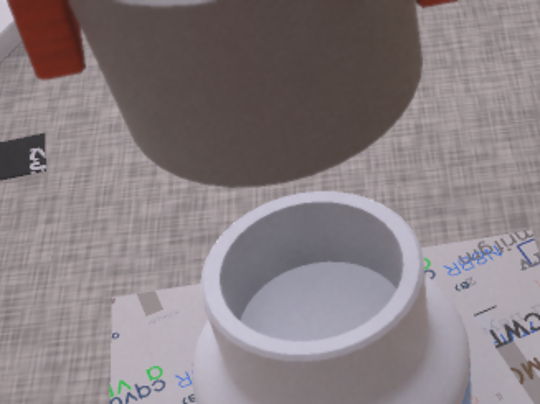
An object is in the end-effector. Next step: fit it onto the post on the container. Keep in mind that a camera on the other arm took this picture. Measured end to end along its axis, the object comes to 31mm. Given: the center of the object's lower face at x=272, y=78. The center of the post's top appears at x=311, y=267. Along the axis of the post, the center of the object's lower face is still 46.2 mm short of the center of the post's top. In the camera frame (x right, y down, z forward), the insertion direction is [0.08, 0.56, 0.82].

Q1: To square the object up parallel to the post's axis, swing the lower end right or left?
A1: left
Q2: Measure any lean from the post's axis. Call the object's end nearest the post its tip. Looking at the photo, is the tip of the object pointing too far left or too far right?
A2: It's pointing too far right.
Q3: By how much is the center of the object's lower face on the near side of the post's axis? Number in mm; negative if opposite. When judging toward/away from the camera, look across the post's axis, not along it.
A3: 1.4
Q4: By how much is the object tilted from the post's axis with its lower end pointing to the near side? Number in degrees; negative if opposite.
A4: -1
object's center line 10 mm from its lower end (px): x=256, y=25
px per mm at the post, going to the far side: 3.8
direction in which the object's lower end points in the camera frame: [0.14, 0.54, 0.83]
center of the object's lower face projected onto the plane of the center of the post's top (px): x=313, y=272
